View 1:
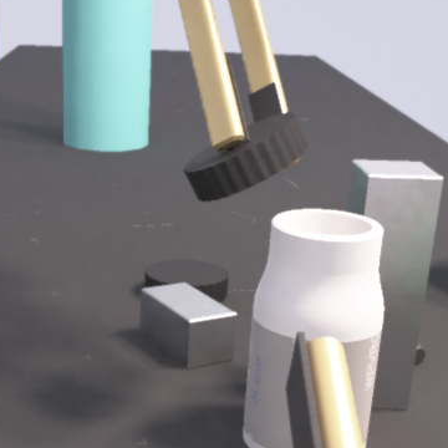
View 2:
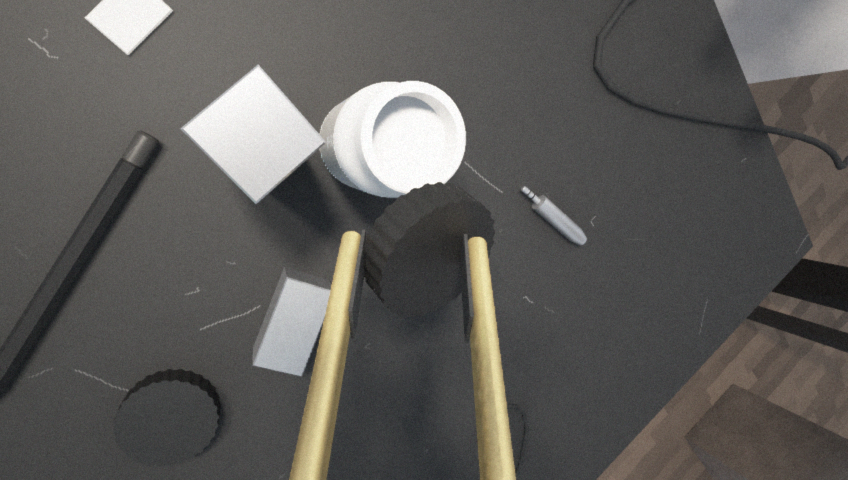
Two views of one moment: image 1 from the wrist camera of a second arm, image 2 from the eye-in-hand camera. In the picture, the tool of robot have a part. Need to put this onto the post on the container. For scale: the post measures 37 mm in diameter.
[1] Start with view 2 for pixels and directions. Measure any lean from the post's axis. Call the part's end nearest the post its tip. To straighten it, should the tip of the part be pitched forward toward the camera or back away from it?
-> The tip should be pitched back away from the camera.
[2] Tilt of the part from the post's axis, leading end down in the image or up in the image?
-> up
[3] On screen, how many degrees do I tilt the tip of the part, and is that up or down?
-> 19.2°, down
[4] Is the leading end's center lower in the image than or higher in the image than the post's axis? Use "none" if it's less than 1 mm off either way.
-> lower
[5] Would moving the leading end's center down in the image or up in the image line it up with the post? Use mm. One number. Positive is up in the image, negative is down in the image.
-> 32.5
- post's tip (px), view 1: (327, 223)
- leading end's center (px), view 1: (252, 171)
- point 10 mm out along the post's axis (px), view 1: (330, 194)
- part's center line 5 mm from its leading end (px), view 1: (246, 158)
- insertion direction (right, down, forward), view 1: [-0.04, 0.92, 0.38]
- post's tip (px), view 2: (416, 138)
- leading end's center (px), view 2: (419, 241)
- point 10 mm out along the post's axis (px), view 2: (426, 137)
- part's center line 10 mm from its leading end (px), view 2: (437, 259)
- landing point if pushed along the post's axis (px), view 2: (408, 235)
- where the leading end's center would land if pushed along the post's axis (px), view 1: (250, 204)
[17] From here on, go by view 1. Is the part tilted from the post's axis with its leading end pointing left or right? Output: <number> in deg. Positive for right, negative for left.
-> 29.7
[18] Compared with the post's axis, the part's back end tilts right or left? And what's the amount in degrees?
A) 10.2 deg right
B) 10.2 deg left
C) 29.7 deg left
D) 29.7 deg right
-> C
